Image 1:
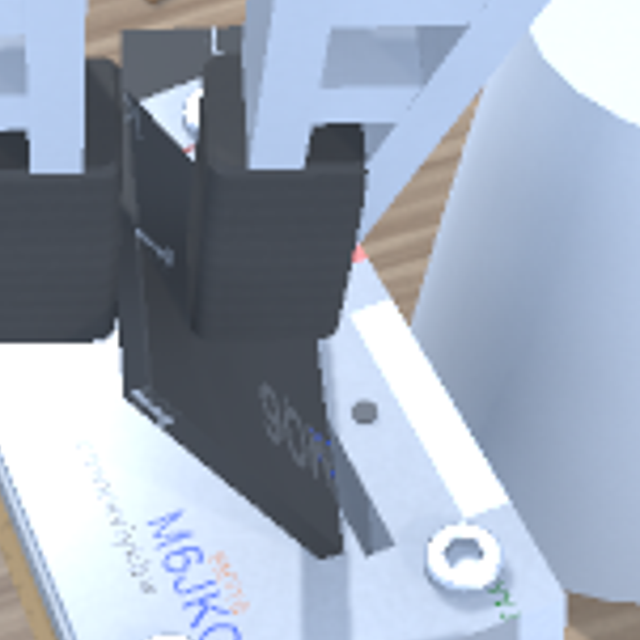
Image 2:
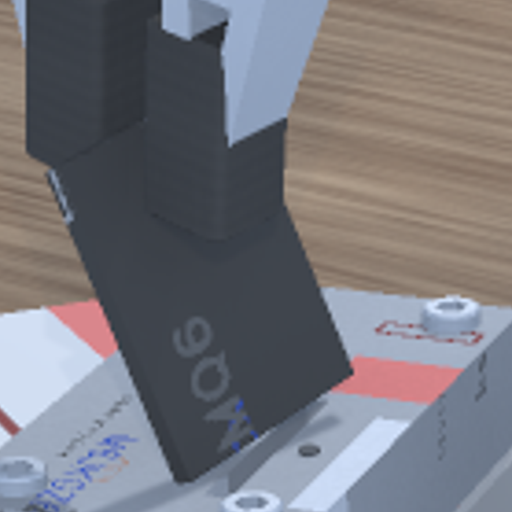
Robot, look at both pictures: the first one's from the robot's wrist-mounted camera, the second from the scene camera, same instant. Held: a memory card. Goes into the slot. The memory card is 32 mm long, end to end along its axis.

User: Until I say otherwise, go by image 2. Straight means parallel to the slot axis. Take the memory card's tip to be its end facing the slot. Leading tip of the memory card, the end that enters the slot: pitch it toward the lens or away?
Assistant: Away

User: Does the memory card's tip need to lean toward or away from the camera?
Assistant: It needs to lean away from the camera.

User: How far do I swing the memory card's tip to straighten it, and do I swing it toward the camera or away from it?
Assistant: 8.7°, away from the camera

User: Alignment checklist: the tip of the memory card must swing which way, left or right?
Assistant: left
